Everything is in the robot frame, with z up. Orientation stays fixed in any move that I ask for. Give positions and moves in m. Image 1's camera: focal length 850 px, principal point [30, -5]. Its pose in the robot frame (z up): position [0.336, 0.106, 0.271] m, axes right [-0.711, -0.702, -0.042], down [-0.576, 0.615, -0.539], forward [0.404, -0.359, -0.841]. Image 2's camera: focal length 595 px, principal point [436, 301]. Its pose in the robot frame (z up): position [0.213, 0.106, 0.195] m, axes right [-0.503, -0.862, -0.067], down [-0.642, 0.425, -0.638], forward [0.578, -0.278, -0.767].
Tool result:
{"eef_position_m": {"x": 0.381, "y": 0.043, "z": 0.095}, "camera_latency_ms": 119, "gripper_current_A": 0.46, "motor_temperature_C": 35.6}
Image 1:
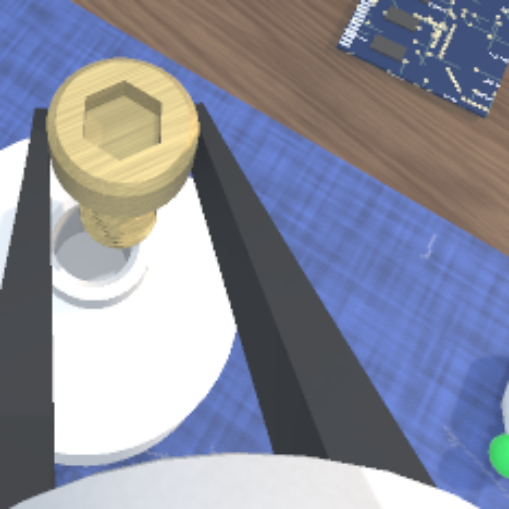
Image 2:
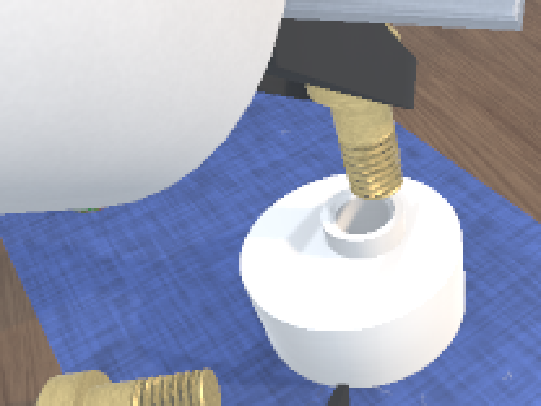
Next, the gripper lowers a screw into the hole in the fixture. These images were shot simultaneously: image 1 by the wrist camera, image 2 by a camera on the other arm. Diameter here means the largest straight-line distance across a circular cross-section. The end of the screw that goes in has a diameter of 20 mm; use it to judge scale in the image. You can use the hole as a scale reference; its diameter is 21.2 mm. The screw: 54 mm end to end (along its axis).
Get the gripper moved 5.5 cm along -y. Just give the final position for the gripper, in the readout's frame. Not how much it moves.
{"x": 0.381, "y": -0.012, "z": 0.095}
